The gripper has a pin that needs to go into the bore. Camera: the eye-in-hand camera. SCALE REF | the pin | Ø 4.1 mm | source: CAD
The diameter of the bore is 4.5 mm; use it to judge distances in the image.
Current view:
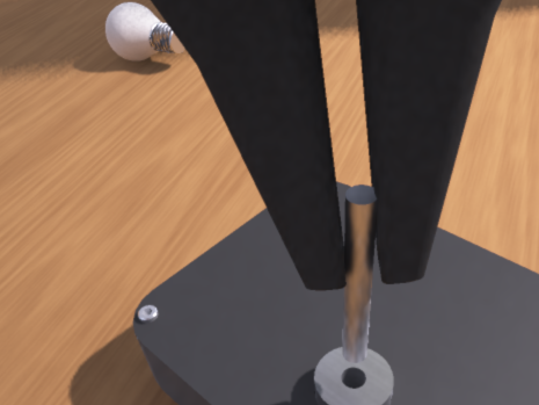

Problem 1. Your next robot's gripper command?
It's lined up and straight, so guide it straight in.
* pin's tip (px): [354, 352]
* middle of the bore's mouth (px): [353, 377]
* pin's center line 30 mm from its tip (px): [360, 215]
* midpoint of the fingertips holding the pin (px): [362, 269]
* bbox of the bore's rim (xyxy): [341, 367, 366, 388]
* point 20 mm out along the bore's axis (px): [356, 305]
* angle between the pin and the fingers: 19°
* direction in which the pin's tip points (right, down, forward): [0.07, 0.70, 0.71]
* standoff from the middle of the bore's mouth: 7.7 mm
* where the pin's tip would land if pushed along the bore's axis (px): [353, 378]
